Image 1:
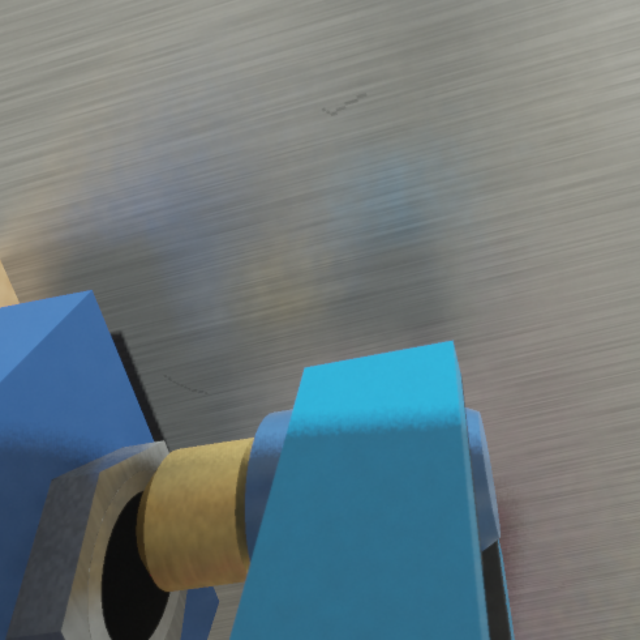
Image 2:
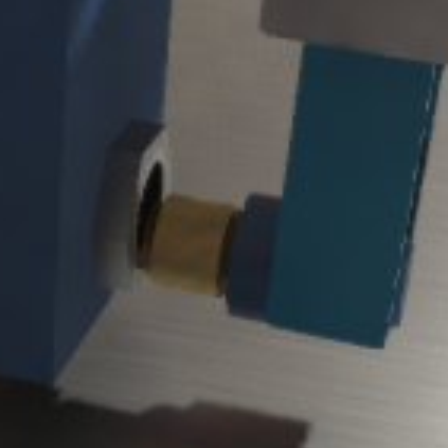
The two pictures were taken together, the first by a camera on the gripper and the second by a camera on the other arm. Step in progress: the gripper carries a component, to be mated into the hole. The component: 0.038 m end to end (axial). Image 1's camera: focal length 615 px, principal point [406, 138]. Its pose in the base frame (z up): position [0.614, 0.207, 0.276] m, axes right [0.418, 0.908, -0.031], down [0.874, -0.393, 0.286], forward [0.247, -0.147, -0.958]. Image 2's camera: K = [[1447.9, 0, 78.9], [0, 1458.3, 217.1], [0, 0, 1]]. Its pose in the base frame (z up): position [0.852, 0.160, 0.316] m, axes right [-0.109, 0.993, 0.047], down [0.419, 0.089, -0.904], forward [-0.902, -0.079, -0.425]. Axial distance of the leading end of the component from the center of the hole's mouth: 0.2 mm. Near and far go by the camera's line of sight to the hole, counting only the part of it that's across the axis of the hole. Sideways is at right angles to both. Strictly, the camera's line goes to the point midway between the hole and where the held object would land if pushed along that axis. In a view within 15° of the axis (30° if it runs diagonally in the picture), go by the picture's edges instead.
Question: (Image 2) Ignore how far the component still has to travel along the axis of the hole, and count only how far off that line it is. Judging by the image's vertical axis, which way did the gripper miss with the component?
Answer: Down

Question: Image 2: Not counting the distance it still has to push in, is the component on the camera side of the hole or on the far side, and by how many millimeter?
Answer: On the far side, 2.9 mm.

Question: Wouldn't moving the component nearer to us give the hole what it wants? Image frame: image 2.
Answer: Yes
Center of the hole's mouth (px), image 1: [141, 565]
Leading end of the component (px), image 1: [160, 519]
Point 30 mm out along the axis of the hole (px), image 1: [416, 525]
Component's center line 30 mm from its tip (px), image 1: [418, 482]
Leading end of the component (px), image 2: [150, 236]
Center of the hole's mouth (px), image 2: [150, 208]
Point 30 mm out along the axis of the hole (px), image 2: [353, 245]
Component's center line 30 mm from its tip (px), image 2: [351, 275]
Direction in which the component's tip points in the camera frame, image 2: [-0.94, -0.18, 0.28]
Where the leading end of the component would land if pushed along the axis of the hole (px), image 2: [149, 236]
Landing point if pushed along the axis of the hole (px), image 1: [158, 519]
